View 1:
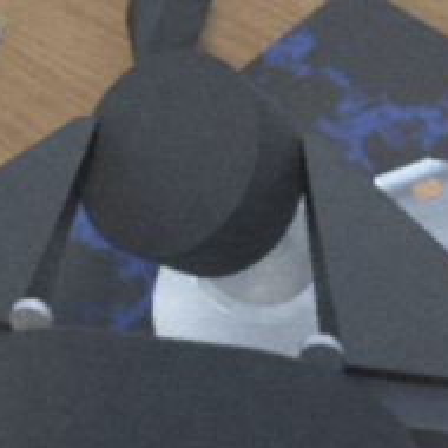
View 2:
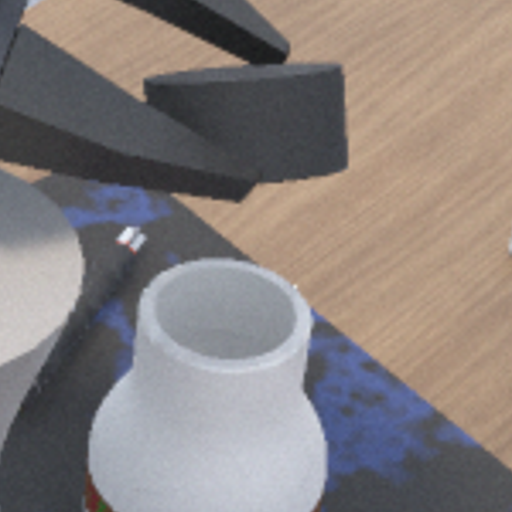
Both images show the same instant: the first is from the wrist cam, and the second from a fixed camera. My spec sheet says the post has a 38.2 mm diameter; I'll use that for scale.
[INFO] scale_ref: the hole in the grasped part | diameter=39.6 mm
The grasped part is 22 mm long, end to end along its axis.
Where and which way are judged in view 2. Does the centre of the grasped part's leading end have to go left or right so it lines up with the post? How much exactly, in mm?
left, 1.3 mm

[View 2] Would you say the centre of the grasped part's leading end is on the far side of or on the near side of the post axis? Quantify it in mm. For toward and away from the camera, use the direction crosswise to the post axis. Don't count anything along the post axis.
far side, 11.9 mm

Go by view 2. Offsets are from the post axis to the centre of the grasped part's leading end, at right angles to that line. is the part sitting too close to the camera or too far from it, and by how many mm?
too far from the camera, 11.9 mm

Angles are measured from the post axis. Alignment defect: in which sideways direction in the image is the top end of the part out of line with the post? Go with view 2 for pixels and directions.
Left

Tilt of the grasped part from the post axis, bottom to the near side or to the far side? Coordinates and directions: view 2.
near side

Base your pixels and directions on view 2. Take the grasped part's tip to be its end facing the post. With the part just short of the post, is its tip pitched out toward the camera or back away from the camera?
Out toward the camera

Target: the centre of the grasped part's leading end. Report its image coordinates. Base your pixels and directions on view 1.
x=214, y=176

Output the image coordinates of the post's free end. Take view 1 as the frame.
x=257, y=242

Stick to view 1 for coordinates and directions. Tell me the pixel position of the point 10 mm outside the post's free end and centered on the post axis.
x=260, y=225

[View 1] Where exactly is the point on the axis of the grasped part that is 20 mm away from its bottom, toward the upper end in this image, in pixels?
x=166, y=149

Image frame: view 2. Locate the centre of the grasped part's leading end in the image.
x=248, y=173

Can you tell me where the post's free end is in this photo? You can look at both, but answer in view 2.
x=225, y=312

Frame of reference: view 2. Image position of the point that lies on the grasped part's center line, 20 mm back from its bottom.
x=243, y=82

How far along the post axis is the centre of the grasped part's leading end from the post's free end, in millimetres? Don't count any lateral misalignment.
30.3 mm

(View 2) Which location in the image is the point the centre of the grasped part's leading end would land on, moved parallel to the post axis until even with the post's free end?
x=235, y=278

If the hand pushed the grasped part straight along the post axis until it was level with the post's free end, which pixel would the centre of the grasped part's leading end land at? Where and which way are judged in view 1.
x=209, y=235

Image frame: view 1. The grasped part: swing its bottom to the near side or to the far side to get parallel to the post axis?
near side
